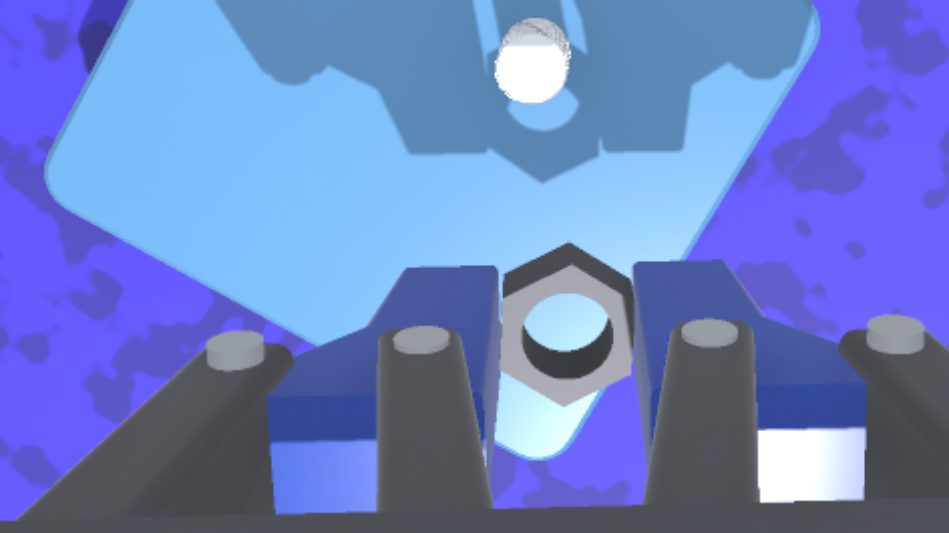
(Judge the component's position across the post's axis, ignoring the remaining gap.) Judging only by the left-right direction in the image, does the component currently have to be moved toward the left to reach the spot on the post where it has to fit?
Yes
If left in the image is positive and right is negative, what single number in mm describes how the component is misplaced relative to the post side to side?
-4 mm
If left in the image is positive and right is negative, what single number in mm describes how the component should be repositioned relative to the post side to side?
+4 mm
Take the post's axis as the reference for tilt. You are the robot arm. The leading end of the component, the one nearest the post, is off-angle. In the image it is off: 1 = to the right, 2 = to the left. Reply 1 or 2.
2
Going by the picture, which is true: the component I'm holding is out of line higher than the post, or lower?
lower
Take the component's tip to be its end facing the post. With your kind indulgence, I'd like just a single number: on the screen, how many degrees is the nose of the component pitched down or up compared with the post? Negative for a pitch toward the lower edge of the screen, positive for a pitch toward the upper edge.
+3°
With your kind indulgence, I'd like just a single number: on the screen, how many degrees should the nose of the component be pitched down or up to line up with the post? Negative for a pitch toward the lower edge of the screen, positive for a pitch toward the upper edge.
-3°
